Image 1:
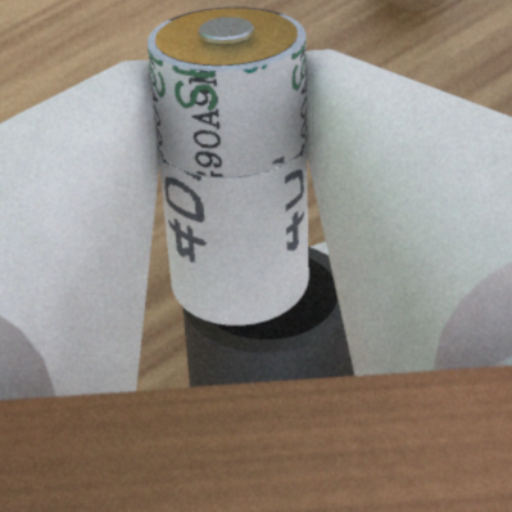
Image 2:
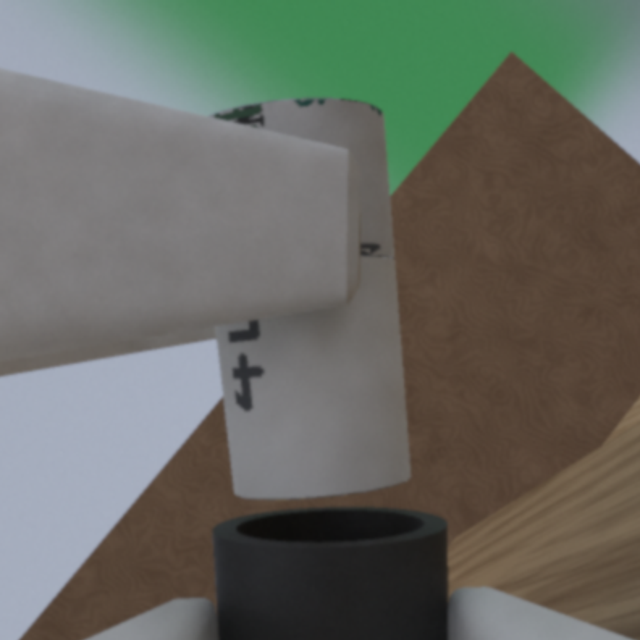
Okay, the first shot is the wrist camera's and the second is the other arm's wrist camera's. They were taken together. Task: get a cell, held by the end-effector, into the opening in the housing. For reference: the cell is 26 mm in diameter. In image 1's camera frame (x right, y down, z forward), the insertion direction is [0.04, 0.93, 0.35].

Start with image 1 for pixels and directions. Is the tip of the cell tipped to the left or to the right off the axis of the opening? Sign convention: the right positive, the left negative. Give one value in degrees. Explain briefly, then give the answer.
Tip at [239, 276]
50 mm back along its center line: [226, 34]
If it were straight, that would be at [226, 27]
The difference has a component of 0.4 px to the right
At about 6.04 px/mm, that's 0.4 / 6.04 = 0.1 mm
Its back end leans asin(0.1 / 50) = 0° that way
Answer: 0

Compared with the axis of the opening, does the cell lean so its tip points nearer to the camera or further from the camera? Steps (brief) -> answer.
If it were straight, the cell would be seen about 53° from end-on
It's seen about 50° from end-on
Its back end leans 53 - 50 = 3° nearer to the camera, so its tip points further from the camera
Answer: further

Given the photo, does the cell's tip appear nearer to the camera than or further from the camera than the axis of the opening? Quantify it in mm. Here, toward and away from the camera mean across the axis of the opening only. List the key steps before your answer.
Image 1: tip at [239, 276], opening at [268, 291]
Image 2: tip at [323, 486], opening at [330, 524]
Let g be the gap along the axis, d the offset away from image 1's camera, and s the offset to the right in image 1
s ≈ -5.3 mm
In image 1 it looks 2.9 mm out along the axis: 0.79 g + 0.61 d + 0.01 s = 2.9
In image 2 it looks -0.9 mm across the axis (right is positive): 1.0 d - 0.1 s = -0.9
Solving: g = 4.8 mm, d = -1.4 mm
Answer: nearer, 1.4 mm
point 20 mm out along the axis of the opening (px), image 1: [264, 201]
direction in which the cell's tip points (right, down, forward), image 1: [0.04, 0.91, 0.41]
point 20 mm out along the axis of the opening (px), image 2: [325, 382]
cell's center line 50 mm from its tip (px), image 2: [288, 121]
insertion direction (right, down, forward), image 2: [0.03, 0.97, 0.23]
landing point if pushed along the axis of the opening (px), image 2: [324, 518]
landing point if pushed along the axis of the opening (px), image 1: [241, 297]
